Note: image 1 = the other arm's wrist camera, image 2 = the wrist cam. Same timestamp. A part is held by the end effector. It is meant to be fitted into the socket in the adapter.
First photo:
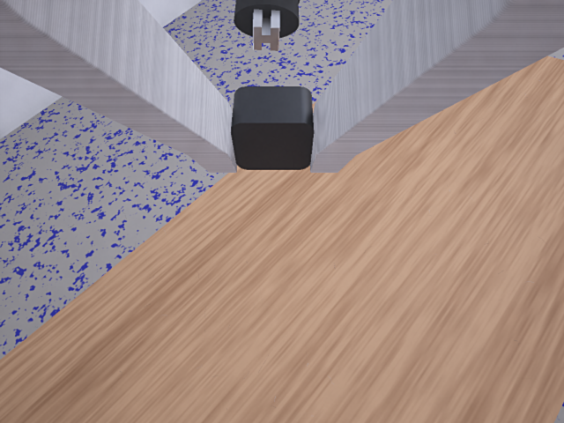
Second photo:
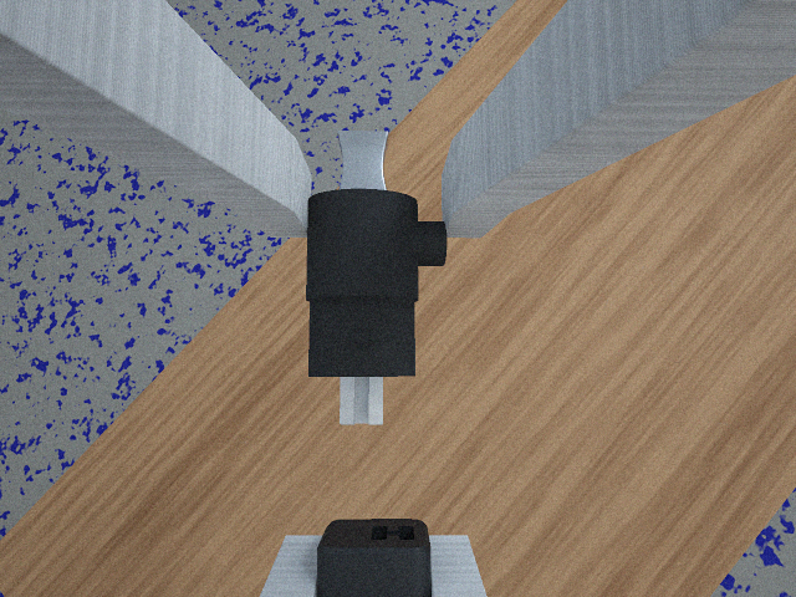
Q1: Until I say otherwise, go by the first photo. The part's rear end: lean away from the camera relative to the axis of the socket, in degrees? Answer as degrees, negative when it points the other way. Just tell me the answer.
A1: 0.9
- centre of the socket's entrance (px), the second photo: (392, 532)
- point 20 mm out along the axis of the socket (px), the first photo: (285, 70)
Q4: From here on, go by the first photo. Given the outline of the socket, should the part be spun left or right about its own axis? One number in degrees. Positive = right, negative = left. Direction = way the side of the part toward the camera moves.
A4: -3.1
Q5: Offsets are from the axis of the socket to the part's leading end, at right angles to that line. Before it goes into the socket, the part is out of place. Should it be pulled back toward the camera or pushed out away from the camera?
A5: Pushed out
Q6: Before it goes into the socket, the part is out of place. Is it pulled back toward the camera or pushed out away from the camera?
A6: Pulled back
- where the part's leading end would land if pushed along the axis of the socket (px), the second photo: (360, 545)
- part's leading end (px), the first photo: (266, 39)
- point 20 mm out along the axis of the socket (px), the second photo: (392, 443)
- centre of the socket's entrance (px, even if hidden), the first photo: (285, 110)
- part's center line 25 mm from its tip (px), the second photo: (362, 309)
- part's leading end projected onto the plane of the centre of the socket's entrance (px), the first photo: (264, 90)
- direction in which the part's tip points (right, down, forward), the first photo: [0.00, 0.85, -0.52]
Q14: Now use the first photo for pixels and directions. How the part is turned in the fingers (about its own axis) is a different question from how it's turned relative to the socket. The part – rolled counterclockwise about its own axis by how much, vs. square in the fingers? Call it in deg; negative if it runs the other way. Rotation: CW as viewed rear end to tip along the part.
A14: 1.9
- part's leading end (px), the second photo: (361, 422)
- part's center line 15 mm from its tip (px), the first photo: (266, 14)
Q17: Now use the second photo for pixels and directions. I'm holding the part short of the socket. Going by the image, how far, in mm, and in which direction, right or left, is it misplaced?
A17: 7 mm, left
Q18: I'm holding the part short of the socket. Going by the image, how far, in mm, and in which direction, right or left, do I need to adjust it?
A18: 7 mm, right
